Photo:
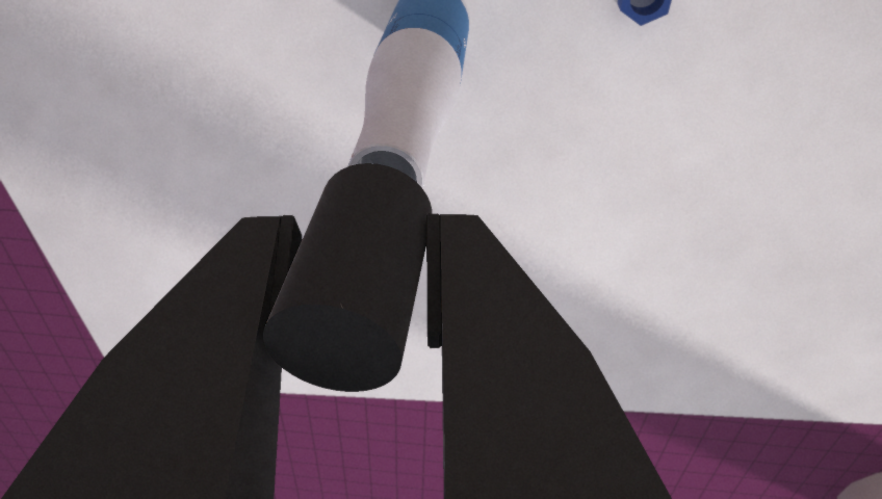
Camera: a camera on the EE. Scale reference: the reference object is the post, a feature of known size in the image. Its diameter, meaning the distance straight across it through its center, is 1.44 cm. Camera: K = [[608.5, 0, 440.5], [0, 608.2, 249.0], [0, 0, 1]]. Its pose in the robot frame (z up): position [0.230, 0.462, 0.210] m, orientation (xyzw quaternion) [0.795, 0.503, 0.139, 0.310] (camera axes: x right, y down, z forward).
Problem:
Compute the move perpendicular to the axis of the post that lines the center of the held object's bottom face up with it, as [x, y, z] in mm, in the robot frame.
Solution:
[-0.8, 0.5, 0.0]

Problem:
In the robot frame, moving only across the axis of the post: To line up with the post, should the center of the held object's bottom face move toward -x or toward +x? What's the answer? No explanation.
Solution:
-x

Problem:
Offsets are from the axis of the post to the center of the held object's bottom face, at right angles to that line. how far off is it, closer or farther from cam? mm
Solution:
farther, 0.9 mm

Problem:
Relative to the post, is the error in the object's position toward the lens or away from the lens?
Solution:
Away from the lens

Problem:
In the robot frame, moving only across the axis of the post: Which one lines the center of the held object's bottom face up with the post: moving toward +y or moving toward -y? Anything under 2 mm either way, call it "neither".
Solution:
neither

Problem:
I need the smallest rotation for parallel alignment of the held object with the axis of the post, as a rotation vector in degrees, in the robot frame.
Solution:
[-4, -3, 0]

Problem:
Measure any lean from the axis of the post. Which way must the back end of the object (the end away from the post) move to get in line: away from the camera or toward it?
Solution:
Toward it

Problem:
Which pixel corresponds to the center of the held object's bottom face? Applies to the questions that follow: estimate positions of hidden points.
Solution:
(377, 208)

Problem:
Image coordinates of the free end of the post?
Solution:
(385, 178)

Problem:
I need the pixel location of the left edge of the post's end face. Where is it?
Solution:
(347, 167)

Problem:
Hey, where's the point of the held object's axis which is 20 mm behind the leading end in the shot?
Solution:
(351, 291)

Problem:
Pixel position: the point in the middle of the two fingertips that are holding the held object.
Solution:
(362, 223)

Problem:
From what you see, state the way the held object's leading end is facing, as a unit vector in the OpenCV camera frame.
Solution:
[0.12, -0.68, 0.72]

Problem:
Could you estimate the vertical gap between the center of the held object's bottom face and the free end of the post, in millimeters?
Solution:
8.0

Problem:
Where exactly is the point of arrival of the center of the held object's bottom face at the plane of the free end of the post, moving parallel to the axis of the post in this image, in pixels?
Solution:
(384, 182)
